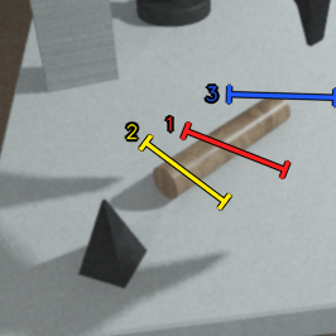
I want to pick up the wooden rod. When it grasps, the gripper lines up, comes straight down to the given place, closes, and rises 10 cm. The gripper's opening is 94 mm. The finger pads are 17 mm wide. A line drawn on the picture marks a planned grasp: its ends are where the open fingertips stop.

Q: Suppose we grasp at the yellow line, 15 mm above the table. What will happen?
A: It's held firmly, and lifts cleanly.
